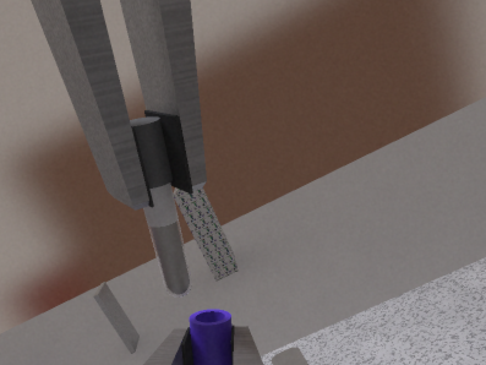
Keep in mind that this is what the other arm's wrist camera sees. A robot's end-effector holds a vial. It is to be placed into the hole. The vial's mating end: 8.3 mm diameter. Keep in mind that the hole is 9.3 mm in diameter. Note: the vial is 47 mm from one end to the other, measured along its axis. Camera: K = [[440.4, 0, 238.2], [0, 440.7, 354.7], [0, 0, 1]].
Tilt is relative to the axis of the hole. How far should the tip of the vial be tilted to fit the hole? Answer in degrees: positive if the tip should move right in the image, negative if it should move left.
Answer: -6°

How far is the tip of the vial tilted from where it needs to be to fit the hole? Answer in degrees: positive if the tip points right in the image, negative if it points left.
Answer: +6°

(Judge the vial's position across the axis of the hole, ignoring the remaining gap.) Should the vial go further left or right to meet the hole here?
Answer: right

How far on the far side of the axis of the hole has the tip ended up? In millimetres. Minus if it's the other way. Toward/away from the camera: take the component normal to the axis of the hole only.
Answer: 0

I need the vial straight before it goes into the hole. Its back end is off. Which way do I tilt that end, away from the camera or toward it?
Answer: Away from the camera.

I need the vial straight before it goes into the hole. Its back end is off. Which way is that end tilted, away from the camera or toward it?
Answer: Toward the camera.
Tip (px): (181, 295)
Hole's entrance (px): (210, 316)
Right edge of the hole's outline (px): (225, 315)
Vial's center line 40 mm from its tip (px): (146, 154)
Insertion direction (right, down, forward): [0.04, 0.89, 0.45]
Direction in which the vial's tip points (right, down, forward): [0.13, 0.78, 0.61]
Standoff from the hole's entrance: 8 mm
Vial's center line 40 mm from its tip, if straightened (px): (165, 148)
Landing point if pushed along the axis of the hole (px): (183, 319)
